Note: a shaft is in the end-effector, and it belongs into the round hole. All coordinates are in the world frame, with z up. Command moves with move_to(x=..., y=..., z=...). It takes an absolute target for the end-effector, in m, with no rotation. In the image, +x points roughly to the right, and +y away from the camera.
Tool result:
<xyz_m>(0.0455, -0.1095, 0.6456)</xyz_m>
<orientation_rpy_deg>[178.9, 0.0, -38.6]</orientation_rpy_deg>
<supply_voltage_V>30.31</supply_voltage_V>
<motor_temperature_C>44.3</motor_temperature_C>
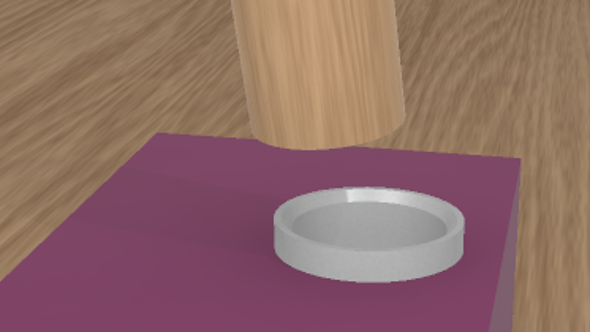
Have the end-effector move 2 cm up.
move_to(x=0.0455, y=-0.1095, z=0.6656)
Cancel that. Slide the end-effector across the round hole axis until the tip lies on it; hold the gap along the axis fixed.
move_to(x=0.0534, y=-0.1095, z=0.6456)
